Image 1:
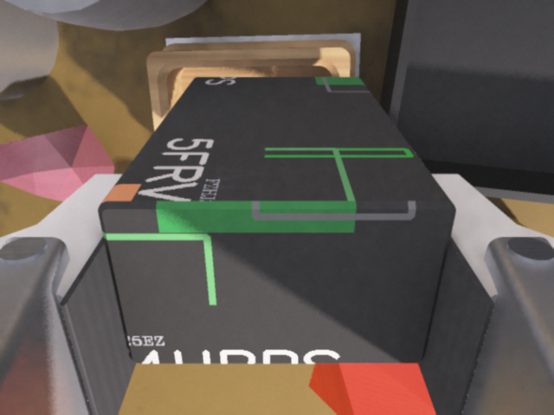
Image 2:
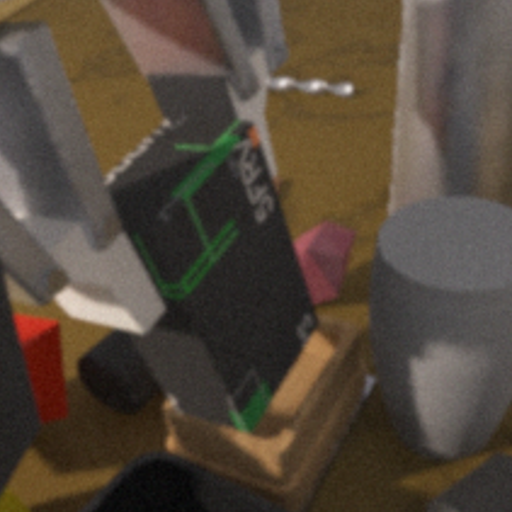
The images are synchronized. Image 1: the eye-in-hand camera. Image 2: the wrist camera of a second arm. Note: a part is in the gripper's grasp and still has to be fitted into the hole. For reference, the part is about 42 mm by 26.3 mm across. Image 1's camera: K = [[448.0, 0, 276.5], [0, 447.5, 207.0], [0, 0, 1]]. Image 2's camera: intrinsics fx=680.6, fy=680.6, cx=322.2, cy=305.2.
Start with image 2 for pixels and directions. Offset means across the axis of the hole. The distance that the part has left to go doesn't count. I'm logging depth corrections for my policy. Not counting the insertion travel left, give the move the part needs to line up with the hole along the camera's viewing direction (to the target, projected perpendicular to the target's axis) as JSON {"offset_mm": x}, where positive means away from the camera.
{"offset_mm": 8}
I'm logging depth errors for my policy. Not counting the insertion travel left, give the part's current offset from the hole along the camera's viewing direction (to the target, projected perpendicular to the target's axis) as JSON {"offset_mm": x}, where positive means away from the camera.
{"offset_mm": -8}
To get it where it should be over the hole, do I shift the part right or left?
right
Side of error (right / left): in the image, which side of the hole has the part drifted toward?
Left
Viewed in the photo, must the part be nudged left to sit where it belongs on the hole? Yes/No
No
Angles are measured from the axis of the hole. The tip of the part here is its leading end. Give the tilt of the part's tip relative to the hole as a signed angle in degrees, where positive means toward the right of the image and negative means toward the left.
+11°
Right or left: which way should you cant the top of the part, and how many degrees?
Right, 11 degrees
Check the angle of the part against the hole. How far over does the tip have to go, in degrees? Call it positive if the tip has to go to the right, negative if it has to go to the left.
-11°
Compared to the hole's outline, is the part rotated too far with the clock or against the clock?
with
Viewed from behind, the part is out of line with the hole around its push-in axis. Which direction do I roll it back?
Counterclockwise
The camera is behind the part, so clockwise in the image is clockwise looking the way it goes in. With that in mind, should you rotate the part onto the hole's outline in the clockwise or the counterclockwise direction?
Rotate it in the counterclockwise direction.
